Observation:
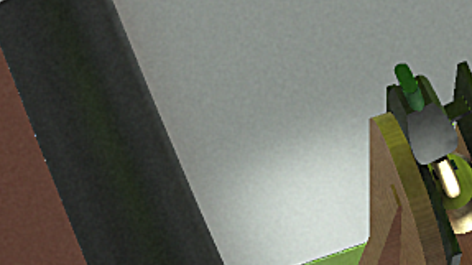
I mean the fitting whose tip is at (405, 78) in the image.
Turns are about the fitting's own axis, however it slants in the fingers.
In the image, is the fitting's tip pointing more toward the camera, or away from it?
toward
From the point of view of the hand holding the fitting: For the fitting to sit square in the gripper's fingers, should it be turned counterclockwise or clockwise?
counterclockwise
